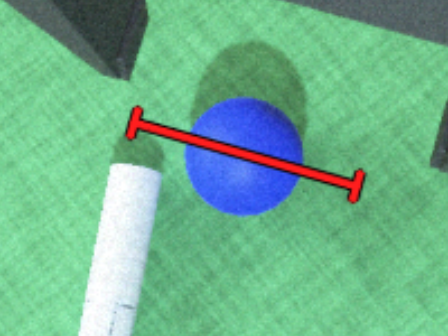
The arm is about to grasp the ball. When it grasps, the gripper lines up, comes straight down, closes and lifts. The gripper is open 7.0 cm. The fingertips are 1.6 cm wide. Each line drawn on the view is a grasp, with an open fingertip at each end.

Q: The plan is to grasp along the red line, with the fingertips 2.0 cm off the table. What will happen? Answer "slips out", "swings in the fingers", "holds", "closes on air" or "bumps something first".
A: holds
